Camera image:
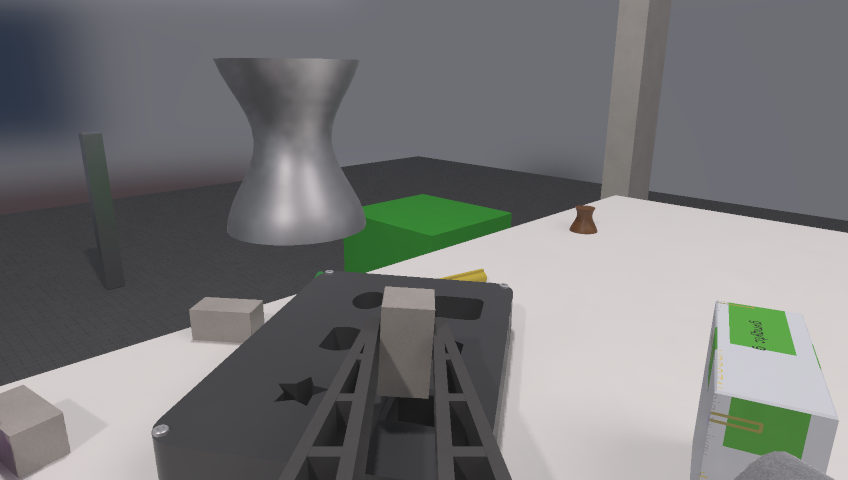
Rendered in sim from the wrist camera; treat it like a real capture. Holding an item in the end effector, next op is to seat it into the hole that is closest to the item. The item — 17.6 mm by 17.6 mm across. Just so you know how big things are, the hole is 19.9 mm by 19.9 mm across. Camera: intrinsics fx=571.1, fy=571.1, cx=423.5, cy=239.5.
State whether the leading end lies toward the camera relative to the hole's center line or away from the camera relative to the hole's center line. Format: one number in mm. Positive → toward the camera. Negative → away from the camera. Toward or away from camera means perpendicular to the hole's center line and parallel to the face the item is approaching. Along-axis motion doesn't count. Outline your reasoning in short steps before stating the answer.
Leading end at [403, 384], hole at [417, 405]
Gap along the axis ≈ 8.1 mm
Pushed straight in, it lands at [403, 403]
Its miss has a component of 1.4 px away from the camera
Scale that way ≈ 1.56 px/mm
Offset = 1.4 / 1.56 = 0.9 mm
=> -0.9

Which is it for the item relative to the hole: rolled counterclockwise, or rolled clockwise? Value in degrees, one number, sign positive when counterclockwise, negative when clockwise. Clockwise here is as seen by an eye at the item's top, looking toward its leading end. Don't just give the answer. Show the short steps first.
Across its leading end, its midline runs from [379, 382] to [428, 385]
Matched to the hole, that would run from [380, 380] to [427, 388]
So it's rolled about 11° counterclockwise
=> +11
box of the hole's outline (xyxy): [383, 387, 449, 424]
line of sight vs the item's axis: 59 deg
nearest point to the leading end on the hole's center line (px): [417, 385]
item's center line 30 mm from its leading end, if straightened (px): [403, 306]
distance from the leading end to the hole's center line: 5.2 mm
